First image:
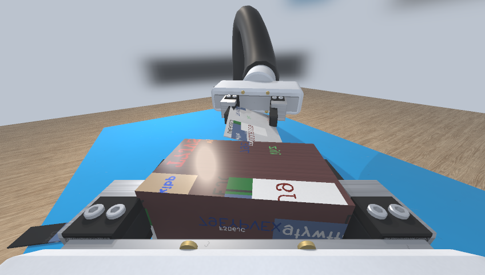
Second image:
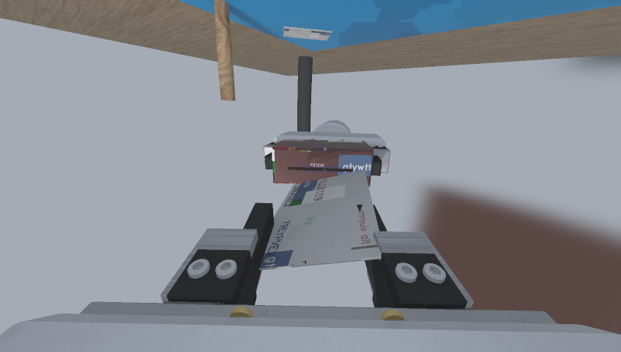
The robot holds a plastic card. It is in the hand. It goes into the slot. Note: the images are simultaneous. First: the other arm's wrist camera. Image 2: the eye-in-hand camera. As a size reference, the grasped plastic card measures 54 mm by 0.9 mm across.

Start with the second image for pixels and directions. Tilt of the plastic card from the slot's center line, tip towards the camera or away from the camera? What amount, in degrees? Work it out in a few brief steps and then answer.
If it were straight, the plastic card would be seen about 18° from end-on
It's seen about 22° from end-on
Its rear end leans 22 - 18 = 4° away from the camera, so its tip points towards the camera
Answer: 4 degrees towards
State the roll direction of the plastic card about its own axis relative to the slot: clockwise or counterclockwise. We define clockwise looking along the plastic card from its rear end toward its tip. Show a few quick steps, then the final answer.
Across its tip, its midline runs from (295, 184) to (362, 171)
Matched to the slot, that would run from (294, 176) to (363, 180)
So it's rolled about 16° counterclockwise
Answer: Counterclockwise
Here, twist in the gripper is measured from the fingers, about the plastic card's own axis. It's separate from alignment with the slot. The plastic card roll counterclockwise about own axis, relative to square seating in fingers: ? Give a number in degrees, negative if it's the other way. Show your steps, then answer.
Across its tip, its midline runs from (295, 184) to (362, 171)
Square in the fingers, that would run from (294, 175) to (363, 180)
So it's rolled about 16° counterclockwise
Answer: 16
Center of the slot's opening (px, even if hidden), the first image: (245, 158)
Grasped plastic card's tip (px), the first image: (255, 144)
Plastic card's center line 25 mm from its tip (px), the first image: (253, 130)
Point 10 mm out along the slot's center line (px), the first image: (246, 151)
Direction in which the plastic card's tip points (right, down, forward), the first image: [-0.01, 0.47, -0.88]
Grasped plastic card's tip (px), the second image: (327, 178)
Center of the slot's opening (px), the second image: (320, 169)
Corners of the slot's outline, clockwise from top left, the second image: (287, 166), (353, 168), (353, 171), (287, 169)
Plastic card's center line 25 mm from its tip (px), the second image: (324, 192)
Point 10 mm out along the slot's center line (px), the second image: (319, 172)
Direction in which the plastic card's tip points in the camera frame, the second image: [0.16, -0.35, 0.92]
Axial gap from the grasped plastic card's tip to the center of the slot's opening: 22.5 mm
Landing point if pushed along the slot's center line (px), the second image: (327, 169)
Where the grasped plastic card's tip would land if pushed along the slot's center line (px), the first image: (254, 158)
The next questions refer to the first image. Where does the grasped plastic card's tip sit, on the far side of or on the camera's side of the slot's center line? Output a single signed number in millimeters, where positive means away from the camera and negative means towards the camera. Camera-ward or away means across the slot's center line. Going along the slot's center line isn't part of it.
-0.4
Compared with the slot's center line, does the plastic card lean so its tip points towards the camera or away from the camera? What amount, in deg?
3 degrees away
